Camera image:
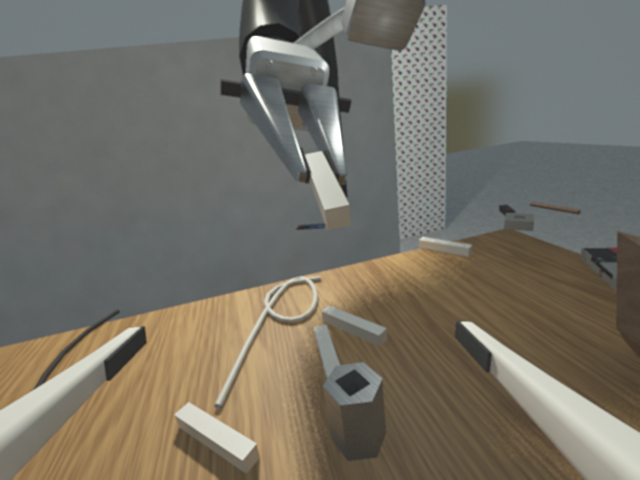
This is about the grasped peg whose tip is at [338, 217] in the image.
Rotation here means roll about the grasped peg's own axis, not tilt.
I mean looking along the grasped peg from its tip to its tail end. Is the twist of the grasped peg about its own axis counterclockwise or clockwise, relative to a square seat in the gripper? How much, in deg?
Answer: 18.2° counterclockwise

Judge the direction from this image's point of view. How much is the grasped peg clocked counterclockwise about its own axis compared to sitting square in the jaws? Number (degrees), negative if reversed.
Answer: +18.2

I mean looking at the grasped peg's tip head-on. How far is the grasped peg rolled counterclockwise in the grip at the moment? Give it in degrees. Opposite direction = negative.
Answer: +18.2
